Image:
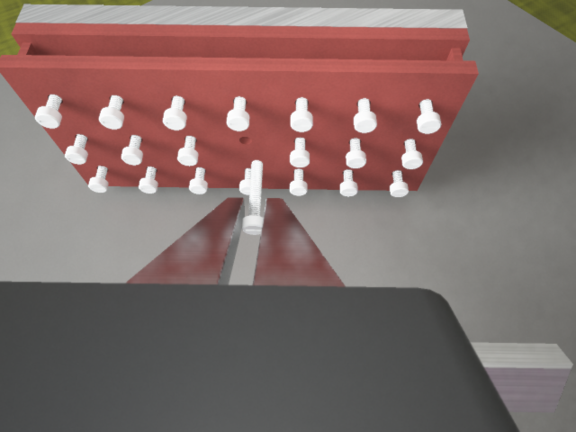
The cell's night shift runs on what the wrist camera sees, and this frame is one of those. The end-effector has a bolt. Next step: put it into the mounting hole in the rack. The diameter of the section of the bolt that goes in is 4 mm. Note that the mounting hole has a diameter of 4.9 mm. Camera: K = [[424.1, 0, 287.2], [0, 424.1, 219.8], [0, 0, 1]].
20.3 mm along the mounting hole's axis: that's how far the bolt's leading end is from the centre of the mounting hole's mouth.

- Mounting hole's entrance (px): (245, 140)
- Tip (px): (257, 163)
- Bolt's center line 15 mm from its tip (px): (255, 200)
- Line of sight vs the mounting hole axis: 52°
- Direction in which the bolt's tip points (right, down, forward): [0.02, -0.89, 0.45]
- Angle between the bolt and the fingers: 39°
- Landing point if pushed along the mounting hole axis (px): (260, 118)
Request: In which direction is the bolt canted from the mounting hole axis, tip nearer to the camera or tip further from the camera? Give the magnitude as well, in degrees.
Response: 1° nearer
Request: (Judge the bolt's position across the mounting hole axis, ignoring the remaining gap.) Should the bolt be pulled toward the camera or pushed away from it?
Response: pushed
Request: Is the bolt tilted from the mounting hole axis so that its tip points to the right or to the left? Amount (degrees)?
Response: 0°
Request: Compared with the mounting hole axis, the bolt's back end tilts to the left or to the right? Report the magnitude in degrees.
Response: 0°
